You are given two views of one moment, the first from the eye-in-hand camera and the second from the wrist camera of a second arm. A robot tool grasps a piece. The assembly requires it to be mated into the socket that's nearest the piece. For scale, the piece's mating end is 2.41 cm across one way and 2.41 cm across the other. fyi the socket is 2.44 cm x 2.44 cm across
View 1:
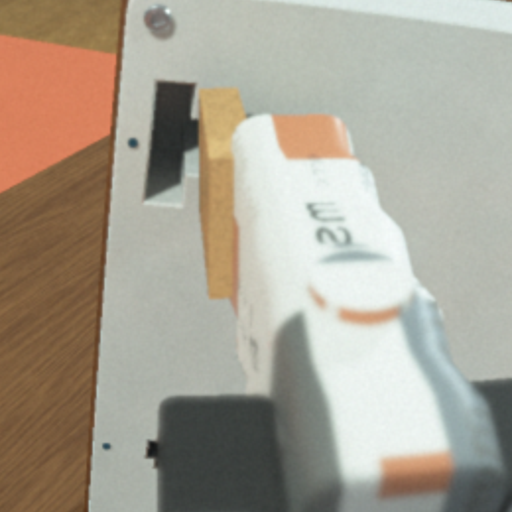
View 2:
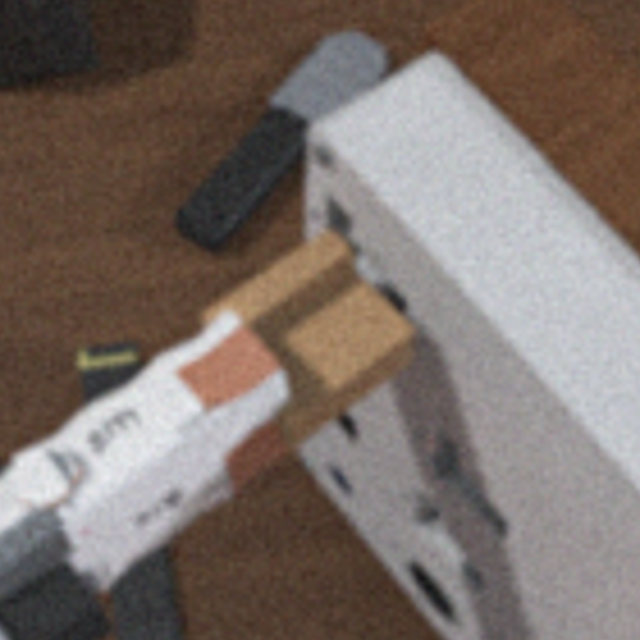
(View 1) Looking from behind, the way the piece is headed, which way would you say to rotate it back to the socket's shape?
Clockwise.
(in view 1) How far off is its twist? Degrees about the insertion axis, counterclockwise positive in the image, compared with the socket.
+7
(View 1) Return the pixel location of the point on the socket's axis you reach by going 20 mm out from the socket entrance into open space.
[222, 200]
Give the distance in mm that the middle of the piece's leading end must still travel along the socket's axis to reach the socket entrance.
4.1 mm
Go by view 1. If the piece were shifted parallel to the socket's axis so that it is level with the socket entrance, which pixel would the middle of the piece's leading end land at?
[262, 138]
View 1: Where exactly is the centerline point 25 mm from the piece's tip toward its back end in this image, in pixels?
[285, 215]
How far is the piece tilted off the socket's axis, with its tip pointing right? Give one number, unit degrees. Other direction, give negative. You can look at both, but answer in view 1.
-1
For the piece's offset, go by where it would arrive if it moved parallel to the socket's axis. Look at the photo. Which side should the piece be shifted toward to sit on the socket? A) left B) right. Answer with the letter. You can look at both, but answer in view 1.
A
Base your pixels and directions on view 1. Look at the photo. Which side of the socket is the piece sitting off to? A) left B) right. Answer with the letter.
B
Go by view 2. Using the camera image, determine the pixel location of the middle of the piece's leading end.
[374, 303]
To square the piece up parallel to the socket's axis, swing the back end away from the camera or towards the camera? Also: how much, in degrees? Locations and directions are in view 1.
1° towards
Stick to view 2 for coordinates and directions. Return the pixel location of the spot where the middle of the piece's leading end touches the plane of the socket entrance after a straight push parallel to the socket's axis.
[391, 291]
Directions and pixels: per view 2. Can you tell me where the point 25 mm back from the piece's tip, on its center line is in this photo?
[268, 378]
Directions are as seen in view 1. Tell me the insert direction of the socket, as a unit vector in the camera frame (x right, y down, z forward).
[0.01, -0.41, 0.91]
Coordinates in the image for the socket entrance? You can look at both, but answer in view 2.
[363, 268]
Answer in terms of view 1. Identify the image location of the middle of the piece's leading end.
[265, 147]
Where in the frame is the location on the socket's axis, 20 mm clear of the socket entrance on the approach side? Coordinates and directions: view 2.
[279, 324]
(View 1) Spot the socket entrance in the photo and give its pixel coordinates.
[216, 150]
